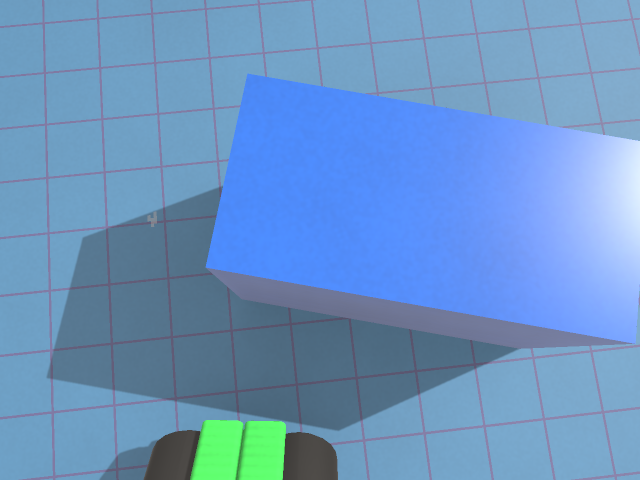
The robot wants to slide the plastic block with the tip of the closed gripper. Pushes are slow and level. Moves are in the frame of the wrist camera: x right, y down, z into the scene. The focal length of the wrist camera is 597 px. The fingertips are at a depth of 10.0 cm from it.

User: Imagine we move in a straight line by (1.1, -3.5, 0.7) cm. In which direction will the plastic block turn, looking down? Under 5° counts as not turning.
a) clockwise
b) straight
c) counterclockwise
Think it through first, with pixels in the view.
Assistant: The push goes from (246, 460) to (313, 252).
In the view, it goes mostly up.
The center of mass is at (407, 235). Projected to the push's height, it's at (395, 250).
The push's line passes left of the center of mass.
Pushing up, left of the center of mass, turns it clockwise.
Answer: a
